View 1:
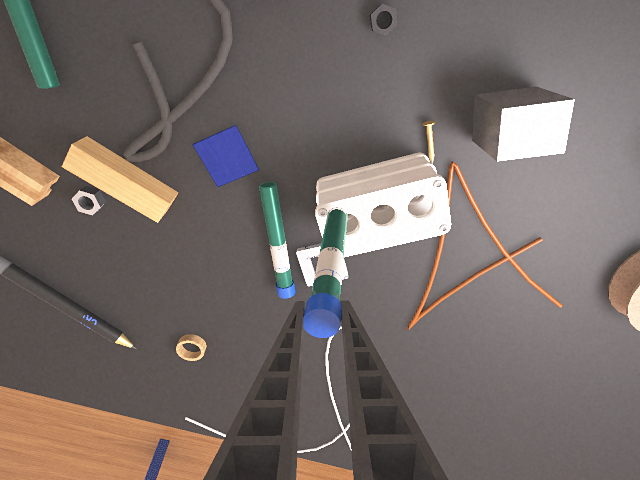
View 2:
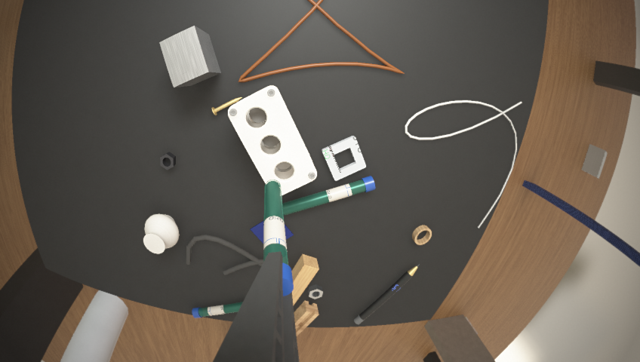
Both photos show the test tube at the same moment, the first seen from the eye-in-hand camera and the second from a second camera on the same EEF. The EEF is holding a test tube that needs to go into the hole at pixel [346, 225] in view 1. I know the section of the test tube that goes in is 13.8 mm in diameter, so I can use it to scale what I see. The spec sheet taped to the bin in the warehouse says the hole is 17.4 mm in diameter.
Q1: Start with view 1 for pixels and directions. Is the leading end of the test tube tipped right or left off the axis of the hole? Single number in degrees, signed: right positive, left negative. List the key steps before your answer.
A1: Leading end at (337, 215)
50 mm back along its center line: (331, 255)
If it were straight, that would be at (340, 255)
The difference has a component of 9.0 px left
At about 1.79 px/mm, that's 9.0 / 1.79 = 5.0 mm
Its back end leans asin(5.0 / 50) = 6° that way, so its leading end points right
=> 6
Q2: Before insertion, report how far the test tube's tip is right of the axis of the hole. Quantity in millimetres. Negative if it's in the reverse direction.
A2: -5.5
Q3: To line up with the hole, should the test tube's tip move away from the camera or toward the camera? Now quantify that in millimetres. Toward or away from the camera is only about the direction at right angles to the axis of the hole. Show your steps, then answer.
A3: View 1: leading end at (337, 215), hole at (346, 225)
View 2: leading end at (272, 186), hole at (284, 172)
Let g be the gap along the axis, d the offset away from view 1's camera, and s the offset to the right in view 1
s ≈ -5.5 mm
In view 1 it looks -6.8 mm out along the axis: 0.47 g + 0.88 d + 0.02 s = -6.8
In view 2 it looks -10.9 mm across the axis (right is positive): 0.97 d - 0.23 s = -10.9
Solving: g = 9.2 mm, d = -12.5 mm
=> Away, 12.5 mm
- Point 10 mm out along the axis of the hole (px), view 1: (347, 231)
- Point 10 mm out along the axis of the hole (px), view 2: (284, 176)
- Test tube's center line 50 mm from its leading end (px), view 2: (273, 221)
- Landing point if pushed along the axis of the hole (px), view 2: (272, 181)
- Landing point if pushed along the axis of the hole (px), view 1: (336, 210)
